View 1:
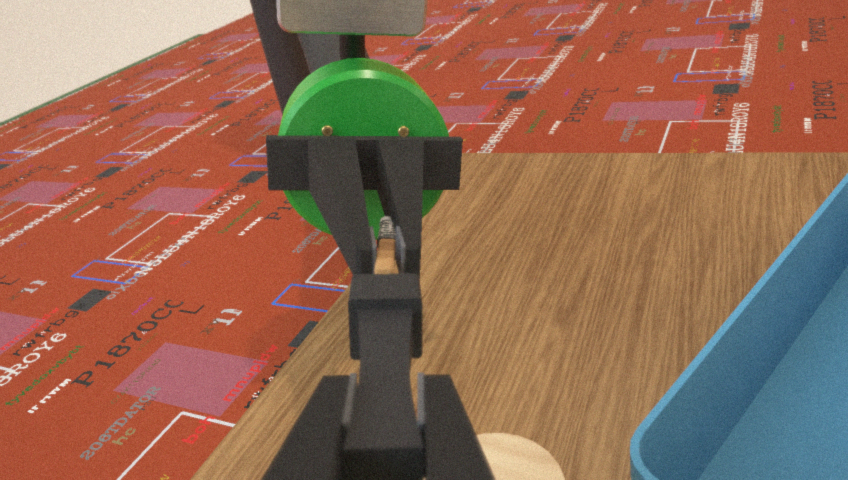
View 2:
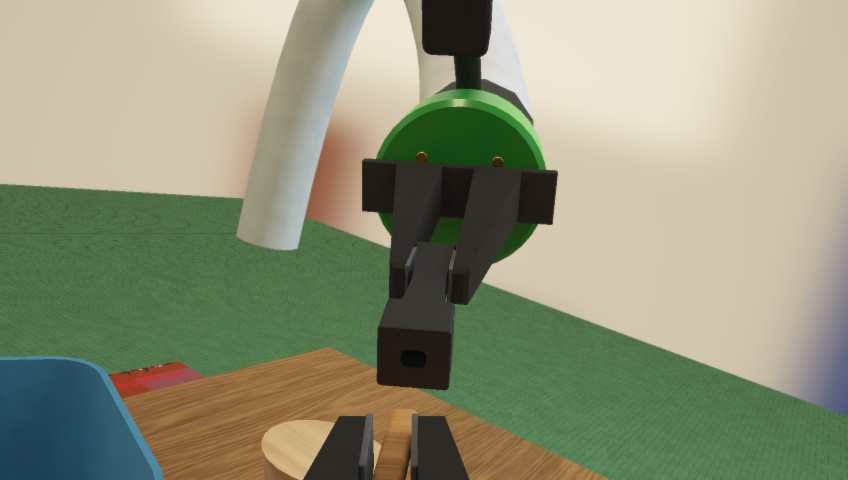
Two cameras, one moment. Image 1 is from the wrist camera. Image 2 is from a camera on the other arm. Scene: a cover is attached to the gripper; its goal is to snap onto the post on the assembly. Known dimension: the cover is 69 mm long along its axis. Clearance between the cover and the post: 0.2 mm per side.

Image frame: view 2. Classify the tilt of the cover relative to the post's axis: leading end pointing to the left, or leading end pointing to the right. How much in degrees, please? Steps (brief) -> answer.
Leading end at (413, 358)
50 mm back along its center line: (431, 279)
If it were straight, that would be at (436, 272)
The difference has a component of 3.7 px to the left
At about 3.29 px/mm, that's 3.7 / 3.29 = 1.1 mm
Its tail end leans asin(1.1 / 50) = 1° that way, so its leading end points to the right
Answer: Right, 1 deg

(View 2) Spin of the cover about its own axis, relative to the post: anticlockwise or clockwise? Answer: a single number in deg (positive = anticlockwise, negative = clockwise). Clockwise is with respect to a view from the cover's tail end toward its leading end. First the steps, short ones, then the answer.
Across its leading end, its midline runs from (376, 356) to (450, 361)
Matched to the post, that would run from (376, 357) to (450, 360)
So it's rolled about 2° anticlockwise
Answer: 2

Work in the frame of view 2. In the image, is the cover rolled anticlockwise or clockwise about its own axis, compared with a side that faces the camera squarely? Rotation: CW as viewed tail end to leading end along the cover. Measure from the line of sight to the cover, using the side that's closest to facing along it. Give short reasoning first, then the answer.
Across its leading end, its midline runs from (376, 356) to (450, 361)
Square to the camera, that would run from (377, 350) to (449, 367)
So it's rolled about 9° clockwise
Answer: Clockwise

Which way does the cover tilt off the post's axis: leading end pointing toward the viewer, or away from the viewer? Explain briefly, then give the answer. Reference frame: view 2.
Leading end at (413, 358)
50 mm back along its center line: (431, 279)
If it were straight, that would be at (436, 272)
The difference has a component of 7.9 px away from the viewer
At about 2.98 px/mm, that's 7.9 / 2.98 = 2.7 mm
Its tail end leans asin(2.7 / 50) = 3° that way, so its leading end points toward the viewer
Answer: Toward

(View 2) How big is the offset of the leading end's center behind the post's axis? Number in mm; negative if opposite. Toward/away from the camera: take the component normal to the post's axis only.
0.5

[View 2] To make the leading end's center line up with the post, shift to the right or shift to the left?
Right

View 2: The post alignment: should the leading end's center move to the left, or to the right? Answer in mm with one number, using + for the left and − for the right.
-1.4
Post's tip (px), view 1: (383, 273)
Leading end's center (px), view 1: (386, 301)
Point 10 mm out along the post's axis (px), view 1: (382, 285)
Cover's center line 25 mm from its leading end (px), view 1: (385, 347)
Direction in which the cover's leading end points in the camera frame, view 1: [-0.04, -0.33, 0.94]
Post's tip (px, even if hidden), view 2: (405, 414)
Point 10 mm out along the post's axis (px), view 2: (412, 387)
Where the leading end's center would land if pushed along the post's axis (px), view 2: (398, 415)
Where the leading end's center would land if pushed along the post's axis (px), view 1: (388, 274)

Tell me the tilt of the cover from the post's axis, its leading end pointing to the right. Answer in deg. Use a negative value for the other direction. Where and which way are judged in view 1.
-2
